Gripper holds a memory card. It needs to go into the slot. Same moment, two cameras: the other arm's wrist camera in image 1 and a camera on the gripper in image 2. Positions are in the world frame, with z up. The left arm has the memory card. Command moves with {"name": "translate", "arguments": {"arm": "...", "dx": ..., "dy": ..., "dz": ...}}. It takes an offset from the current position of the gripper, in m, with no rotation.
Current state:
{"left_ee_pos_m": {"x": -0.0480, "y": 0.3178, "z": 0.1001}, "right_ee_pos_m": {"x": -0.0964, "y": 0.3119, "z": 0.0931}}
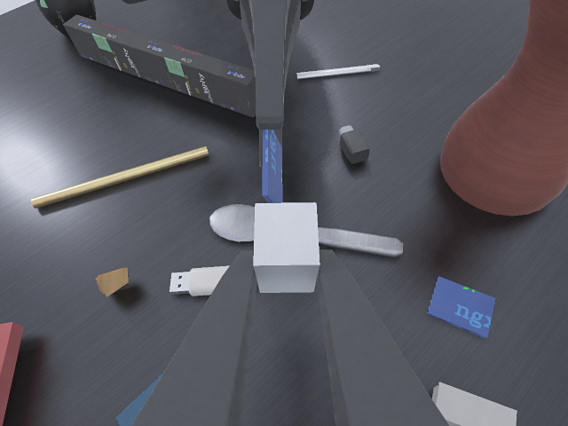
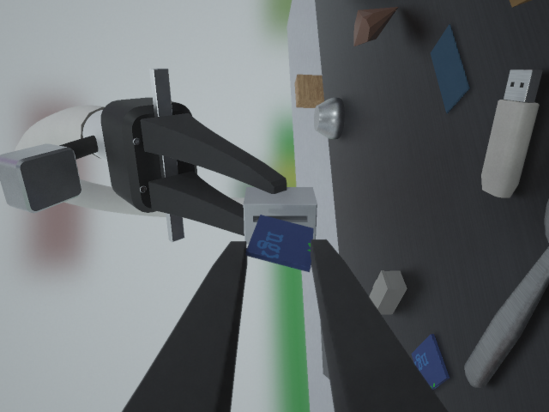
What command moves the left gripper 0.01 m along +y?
{"name": "translate", "arguments": {"arm": "left", "dx": 0.0000, "dy": 0.0100, "dz": 0.0000}}
